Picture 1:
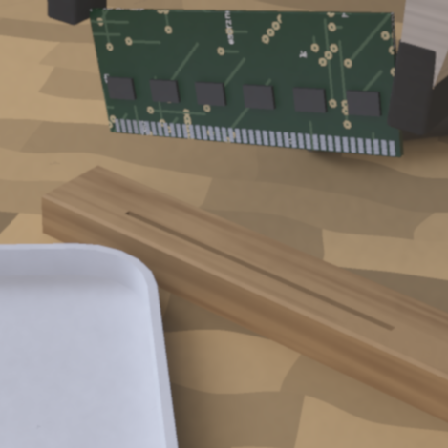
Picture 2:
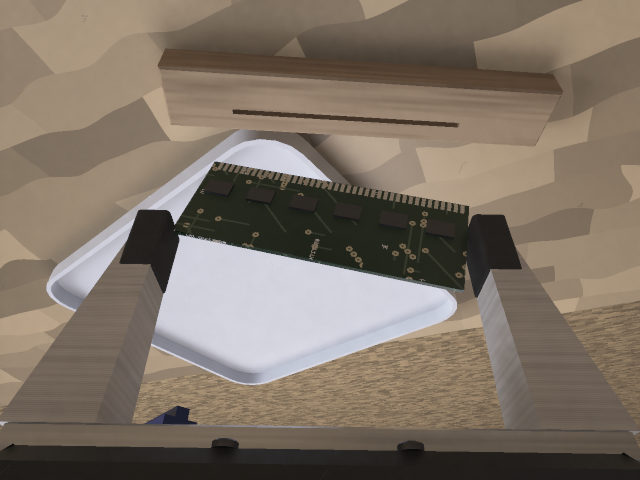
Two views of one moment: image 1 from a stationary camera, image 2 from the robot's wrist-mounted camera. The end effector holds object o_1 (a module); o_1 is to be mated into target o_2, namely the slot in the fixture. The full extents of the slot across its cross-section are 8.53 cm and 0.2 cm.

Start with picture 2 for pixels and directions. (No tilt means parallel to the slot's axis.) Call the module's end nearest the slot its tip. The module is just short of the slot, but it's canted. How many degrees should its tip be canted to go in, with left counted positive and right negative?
+13°
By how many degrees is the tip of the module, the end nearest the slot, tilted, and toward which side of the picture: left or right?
13° to the right
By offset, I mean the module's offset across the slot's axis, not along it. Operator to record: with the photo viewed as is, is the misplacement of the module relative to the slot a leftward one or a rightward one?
Leftward
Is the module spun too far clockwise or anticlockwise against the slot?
anticlockwise
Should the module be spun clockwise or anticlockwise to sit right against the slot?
clockwise
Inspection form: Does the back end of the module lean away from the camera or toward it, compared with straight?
The back end leans 2° toward the camera.
